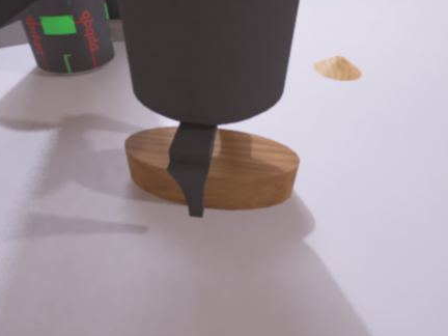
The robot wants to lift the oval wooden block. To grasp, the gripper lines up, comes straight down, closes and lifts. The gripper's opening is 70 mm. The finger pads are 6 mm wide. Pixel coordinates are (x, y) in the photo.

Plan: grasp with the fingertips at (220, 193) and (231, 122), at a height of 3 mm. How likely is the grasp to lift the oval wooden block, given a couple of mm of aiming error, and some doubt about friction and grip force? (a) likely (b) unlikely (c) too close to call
b
